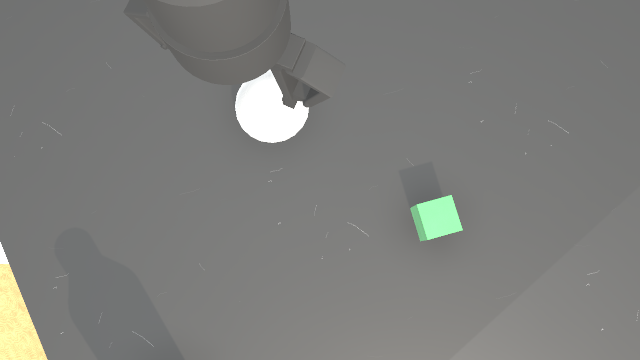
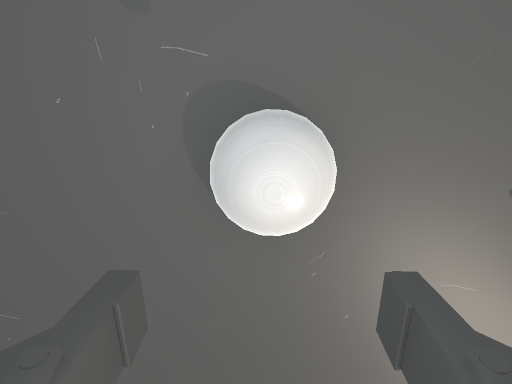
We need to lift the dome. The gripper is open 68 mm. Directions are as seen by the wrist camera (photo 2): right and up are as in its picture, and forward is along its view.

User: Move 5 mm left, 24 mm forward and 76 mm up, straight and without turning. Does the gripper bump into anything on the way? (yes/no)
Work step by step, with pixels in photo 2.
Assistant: Path of the gripper's tip: (261, 300) to (245, 69)
Height above the table: 99 mm to 51 mm
Nothing is in the way.
Answer: no

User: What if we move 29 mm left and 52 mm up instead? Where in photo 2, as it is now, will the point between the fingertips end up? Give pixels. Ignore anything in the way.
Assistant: (159, 121)

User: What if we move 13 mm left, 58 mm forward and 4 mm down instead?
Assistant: (232, 267)

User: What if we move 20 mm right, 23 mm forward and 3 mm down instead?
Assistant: (314, 287)

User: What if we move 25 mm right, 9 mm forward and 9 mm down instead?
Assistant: (339, 320)
